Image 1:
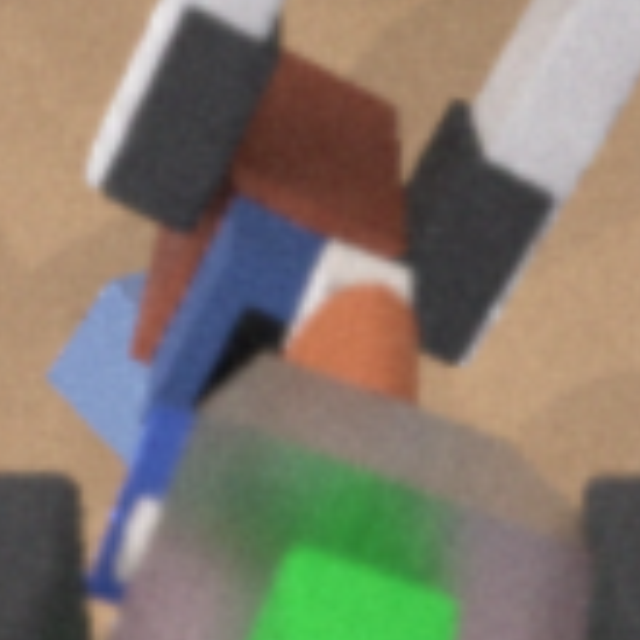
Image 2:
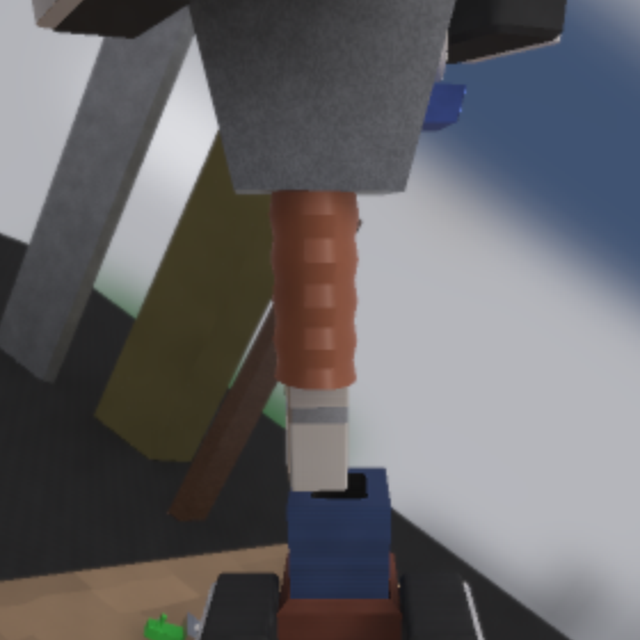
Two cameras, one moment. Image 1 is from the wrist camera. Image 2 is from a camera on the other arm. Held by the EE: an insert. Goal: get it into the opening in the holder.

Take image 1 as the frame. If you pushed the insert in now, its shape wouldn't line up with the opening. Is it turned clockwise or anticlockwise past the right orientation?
It's turned anticlockwise past it.
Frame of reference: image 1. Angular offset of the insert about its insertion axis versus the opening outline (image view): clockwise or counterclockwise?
counterclockwise
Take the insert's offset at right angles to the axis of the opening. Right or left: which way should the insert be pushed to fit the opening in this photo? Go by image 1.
It should be pushed to the left.
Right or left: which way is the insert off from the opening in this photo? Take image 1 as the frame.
It's off to the right.
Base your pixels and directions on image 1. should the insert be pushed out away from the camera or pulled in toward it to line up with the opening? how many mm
pushed out away from the camera, 6.8 mm
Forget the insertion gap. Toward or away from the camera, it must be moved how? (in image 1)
Away from the camera
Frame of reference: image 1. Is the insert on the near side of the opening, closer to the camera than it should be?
Yes
